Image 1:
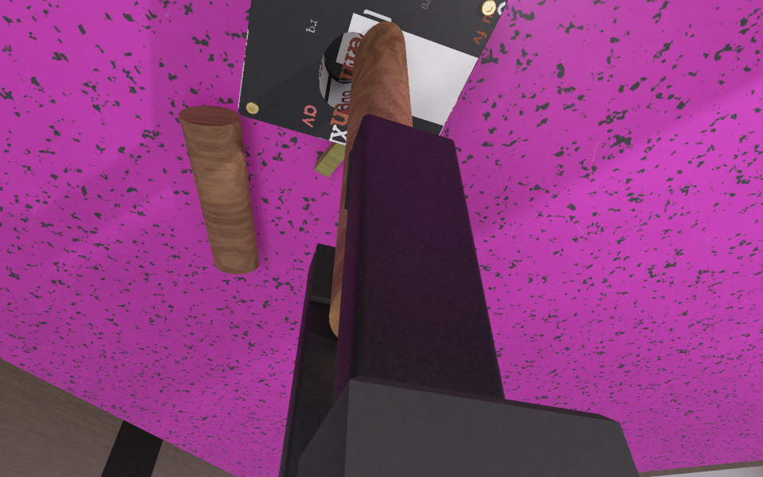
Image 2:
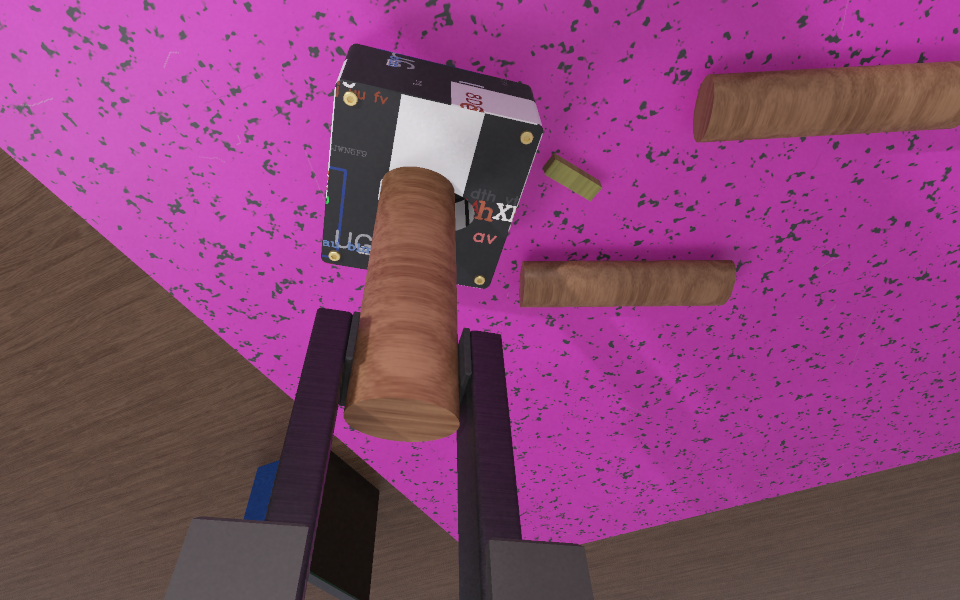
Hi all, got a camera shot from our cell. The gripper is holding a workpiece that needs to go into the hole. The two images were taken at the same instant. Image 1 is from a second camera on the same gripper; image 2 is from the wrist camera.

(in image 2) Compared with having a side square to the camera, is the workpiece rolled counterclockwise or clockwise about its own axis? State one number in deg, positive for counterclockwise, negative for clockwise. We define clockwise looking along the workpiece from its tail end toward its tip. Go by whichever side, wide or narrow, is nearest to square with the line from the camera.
-7
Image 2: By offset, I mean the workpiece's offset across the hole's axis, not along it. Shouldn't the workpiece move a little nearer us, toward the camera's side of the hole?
No
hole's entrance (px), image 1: [346, 73]
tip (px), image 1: [378, 60]
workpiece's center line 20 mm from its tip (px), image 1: [378, 88]
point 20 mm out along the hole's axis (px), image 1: [343, 101]
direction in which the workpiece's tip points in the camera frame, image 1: [0.00, -0.72, 0.69]
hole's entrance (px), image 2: [436, 210]
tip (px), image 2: [418, 187]
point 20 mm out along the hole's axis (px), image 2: [436, 240]
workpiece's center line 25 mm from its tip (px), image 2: [416, 225]
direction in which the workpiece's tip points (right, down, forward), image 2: [-0.04, -0.67, 0.74]
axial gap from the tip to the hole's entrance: 1.3 mm
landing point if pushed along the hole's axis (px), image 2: [418, 185]
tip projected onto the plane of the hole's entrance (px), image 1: [378, 58]
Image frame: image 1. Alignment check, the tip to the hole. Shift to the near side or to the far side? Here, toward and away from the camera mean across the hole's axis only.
far side
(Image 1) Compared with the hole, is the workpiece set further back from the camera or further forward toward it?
Further forward
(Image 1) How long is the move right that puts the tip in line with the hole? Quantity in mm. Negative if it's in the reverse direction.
-11.1
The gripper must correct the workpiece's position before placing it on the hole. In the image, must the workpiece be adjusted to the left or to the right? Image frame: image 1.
To the left
